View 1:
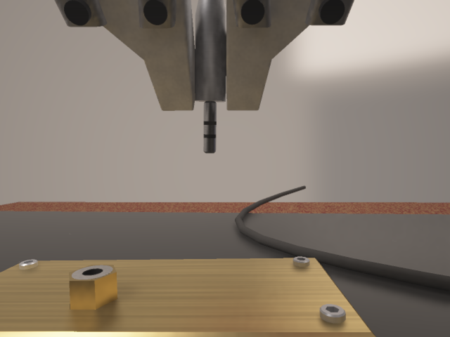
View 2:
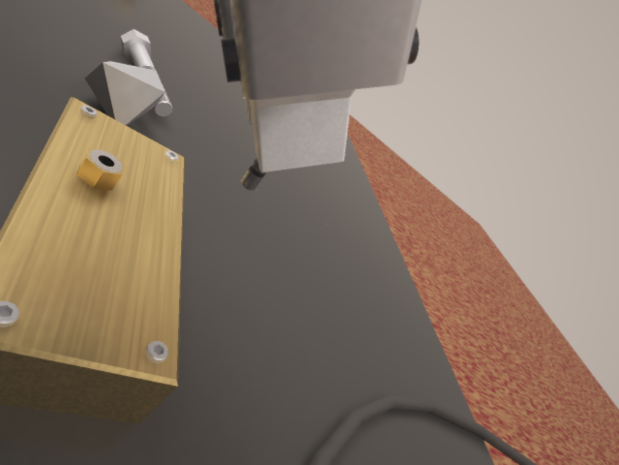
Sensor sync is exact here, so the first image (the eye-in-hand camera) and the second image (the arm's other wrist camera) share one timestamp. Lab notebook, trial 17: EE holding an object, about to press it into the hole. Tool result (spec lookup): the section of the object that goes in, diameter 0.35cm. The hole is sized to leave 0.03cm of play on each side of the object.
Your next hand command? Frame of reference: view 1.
Swing the object's tail end 8 degrees away from the camera, pivoting on its tip. Move the object 27.9 mm left and 16.0 mm toward the camera. Then guide it straight in.
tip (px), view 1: [209, 153]
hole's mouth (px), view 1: [92, 272]
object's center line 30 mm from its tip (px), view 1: [211, 38]
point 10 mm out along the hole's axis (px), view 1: [90, 224]
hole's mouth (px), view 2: [106, 161]
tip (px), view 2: [247, 186]
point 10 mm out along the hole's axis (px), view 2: [125, 130]
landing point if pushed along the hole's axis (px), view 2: [187, 257]
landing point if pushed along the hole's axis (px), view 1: [212, 240]
